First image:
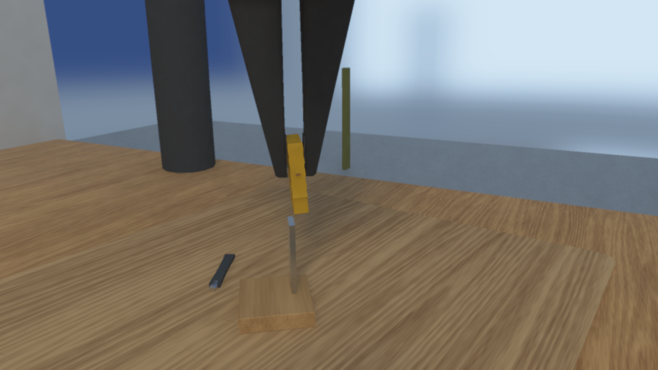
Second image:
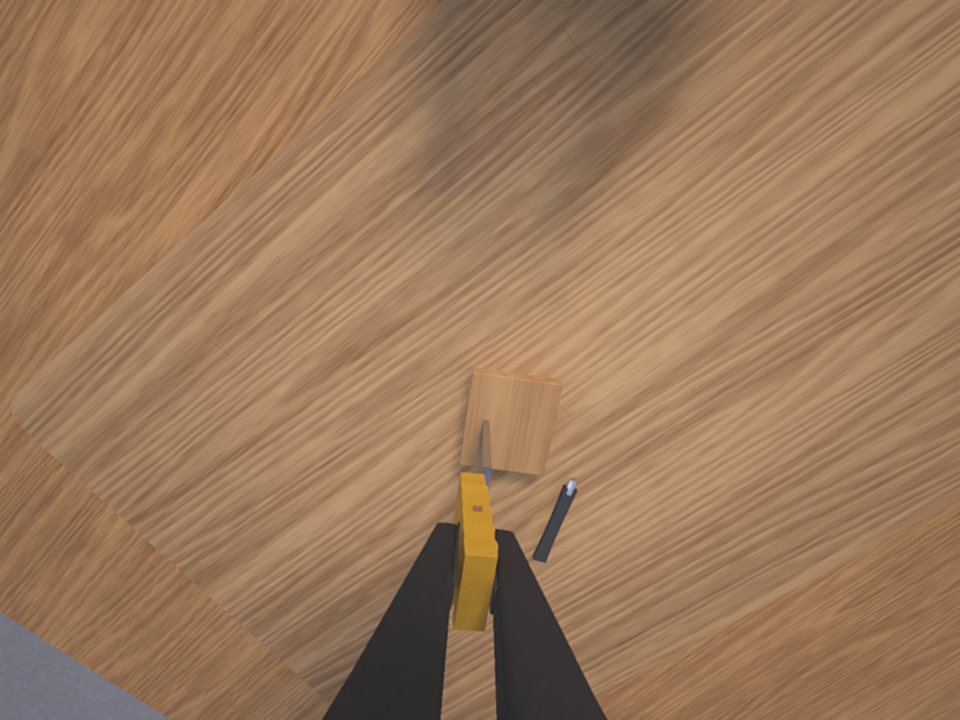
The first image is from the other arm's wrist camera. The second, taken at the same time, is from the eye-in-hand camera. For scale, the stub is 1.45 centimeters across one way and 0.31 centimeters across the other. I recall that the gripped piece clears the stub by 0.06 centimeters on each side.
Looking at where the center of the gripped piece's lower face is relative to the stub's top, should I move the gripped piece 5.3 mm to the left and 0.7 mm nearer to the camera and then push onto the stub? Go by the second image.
Not yet. That move goes the wrong way. Swing the gripped piece's rear end 4.2° to the left and 2.1° further from the camera, pivoting on its leading end. Shift the gripped piece 5.3 mm to the right and 0.7 mm nearer to the camera. Then slide it straight on.

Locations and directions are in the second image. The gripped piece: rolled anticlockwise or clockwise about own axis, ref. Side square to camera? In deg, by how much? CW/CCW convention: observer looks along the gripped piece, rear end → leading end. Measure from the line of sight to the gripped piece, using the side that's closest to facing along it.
Clockwise, 11.4°

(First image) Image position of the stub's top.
(291, 220)

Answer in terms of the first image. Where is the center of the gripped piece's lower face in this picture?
(299, 207)

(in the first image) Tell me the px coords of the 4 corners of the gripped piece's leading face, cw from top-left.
(291, 202), (305, 200), (309, 212), (294, 214)

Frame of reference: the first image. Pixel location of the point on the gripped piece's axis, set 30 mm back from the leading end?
(294, 155)

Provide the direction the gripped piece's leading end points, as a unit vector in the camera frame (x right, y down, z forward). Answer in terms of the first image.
[0.07, 0.94, 0.33]

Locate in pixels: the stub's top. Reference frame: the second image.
(484, 485)

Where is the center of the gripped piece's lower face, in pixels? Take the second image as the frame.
(468, 499)

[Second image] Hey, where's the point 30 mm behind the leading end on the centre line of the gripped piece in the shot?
(473, 565)

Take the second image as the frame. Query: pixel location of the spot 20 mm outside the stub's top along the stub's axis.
(485, 523)

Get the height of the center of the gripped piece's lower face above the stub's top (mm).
7.2 mm

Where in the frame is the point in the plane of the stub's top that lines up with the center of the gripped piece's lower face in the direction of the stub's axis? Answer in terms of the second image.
(469, 487)

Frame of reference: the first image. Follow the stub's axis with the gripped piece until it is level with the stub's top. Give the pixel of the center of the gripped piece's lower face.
(300, 219)

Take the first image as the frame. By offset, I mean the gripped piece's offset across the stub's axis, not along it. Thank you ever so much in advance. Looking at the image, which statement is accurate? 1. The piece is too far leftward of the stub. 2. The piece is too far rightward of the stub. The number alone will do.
2

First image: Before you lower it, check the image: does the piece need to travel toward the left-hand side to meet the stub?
Yes

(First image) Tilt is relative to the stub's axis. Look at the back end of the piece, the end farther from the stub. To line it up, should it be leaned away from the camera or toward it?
Away

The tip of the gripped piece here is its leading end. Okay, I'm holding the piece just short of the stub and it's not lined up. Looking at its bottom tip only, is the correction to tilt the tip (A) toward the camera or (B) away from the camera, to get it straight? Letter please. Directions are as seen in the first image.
A

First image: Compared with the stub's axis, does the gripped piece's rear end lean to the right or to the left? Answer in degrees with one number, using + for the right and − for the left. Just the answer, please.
-3.7

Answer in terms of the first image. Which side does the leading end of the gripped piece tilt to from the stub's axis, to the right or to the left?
Right
